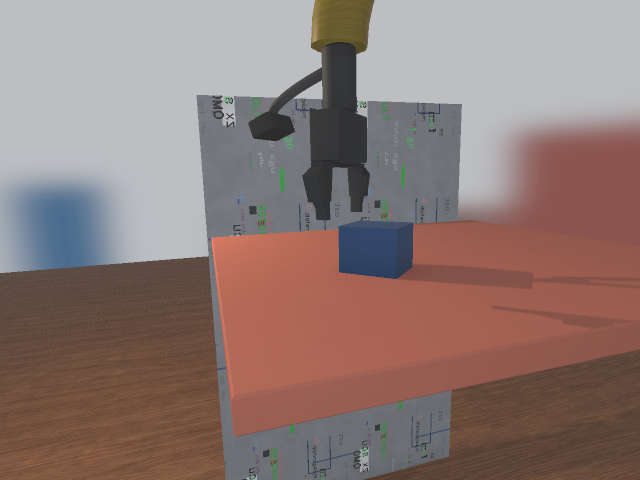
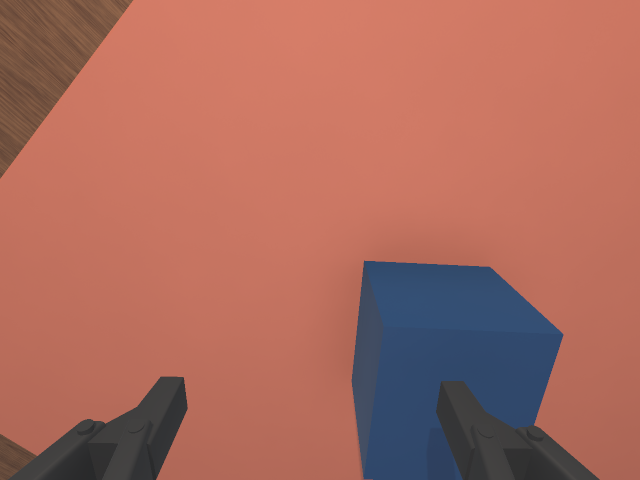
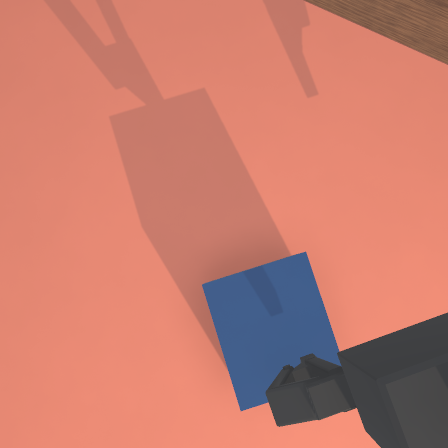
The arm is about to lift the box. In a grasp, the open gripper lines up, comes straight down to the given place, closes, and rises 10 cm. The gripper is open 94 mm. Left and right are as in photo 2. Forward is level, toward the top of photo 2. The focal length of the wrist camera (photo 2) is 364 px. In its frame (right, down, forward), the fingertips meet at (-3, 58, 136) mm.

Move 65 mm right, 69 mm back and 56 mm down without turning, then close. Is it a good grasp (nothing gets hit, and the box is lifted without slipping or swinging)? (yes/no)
yes
